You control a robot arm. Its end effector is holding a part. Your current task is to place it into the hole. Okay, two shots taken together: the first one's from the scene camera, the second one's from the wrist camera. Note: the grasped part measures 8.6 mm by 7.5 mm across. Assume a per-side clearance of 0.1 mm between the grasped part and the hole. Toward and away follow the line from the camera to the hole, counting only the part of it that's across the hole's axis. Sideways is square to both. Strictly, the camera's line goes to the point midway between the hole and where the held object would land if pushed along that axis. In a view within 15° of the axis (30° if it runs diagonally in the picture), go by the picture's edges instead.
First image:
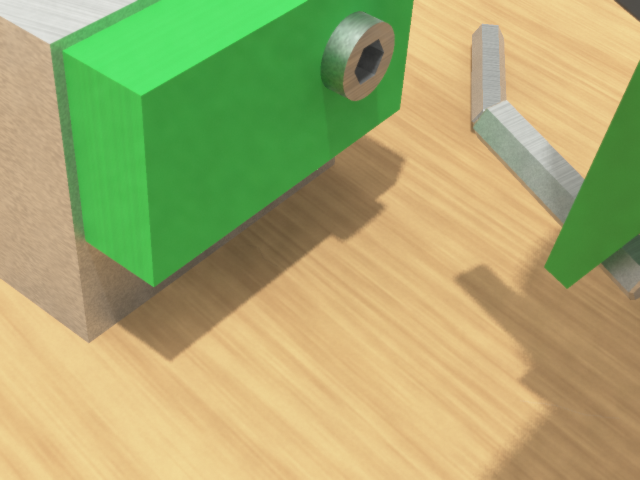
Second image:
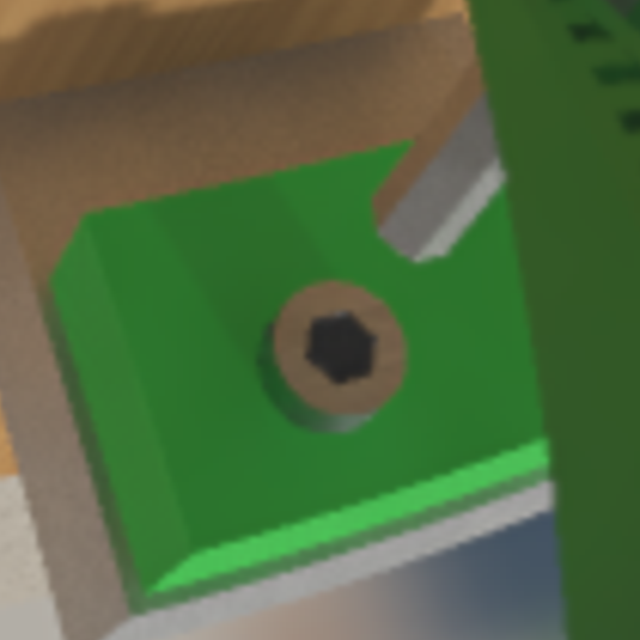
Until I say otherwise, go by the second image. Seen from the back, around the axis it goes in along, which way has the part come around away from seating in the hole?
Counterclockwise

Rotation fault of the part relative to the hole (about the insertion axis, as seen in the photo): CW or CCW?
CCW

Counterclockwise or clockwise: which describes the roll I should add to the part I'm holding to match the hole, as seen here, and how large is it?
Clockwise, 5°.

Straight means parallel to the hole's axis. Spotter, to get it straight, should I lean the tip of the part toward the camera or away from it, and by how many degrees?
Away from the camera, 19°

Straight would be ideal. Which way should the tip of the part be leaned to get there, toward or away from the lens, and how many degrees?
Away from the lens, 19°

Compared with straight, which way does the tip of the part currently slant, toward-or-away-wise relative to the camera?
Toward the camera

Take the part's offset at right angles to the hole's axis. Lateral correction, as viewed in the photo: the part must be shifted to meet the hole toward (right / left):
Right

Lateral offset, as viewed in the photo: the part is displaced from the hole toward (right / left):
Left
